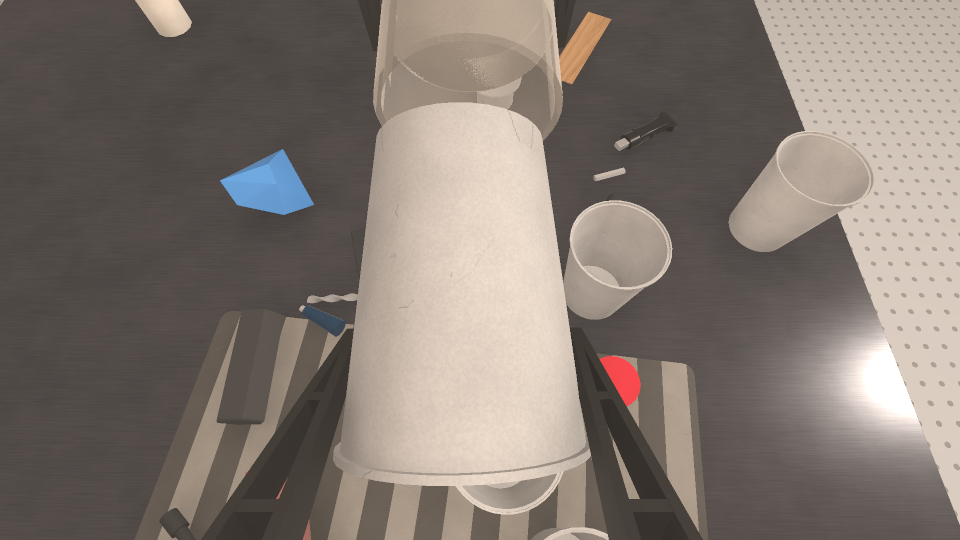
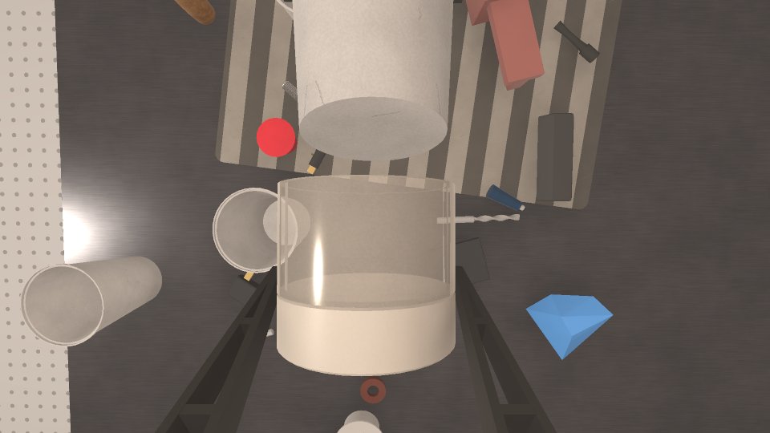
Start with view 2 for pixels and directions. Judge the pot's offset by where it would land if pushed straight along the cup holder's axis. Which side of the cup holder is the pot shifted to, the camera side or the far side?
The camera side, 5.1 mm.
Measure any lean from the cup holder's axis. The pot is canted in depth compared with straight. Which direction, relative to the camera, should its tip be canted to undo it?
Away from the camera
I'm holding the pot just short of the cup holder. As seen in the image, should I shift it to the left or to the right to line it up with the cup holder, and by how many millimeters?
To the left, 2.3 mm
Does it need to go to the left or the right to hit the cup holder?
left
